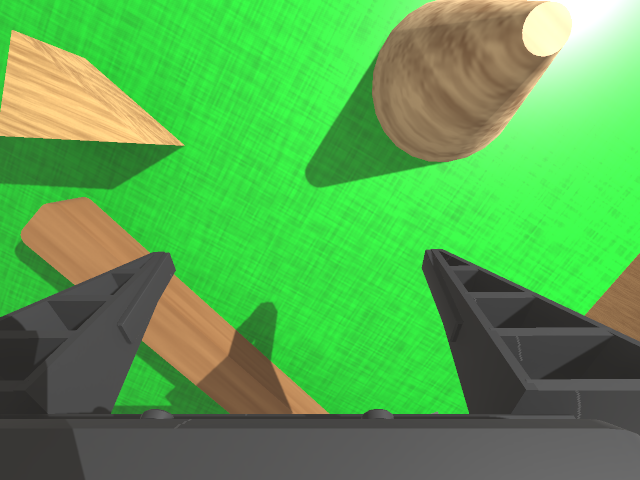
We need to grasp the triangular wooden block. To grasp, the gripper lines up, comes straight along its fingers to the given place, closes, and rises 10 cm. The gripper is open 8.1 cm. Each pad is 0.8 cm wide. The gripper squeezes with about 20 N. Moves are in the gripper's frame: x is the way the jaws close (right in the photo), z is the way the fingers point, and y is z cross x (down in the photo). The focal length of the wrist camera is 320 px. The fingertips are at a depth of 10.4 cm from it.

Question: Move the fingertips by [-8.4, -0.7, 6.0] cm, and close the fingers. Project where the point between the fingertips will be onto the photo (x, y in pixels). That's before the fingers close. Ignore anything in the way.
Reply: [126, 168]

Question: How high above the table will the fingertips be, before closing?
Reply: 1.8 cm

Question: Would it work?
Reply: No
